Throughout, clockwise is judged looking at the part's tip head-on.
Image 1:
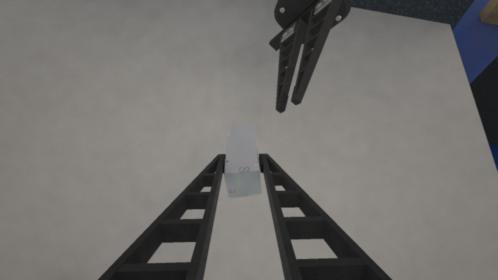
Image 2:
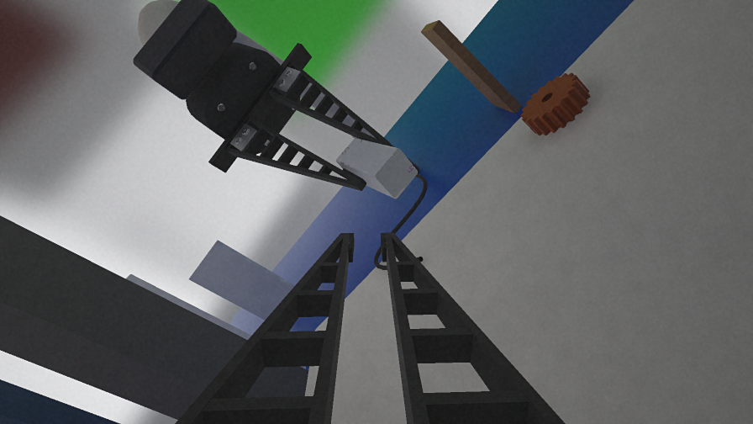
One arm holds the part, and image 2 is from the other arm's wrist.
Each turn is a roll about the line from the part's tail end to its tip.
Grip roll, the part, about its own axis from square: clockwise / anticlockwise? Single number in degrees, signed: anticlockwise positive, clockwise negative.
-6

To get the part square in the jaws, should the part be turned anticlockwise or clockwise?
Anticlockwise
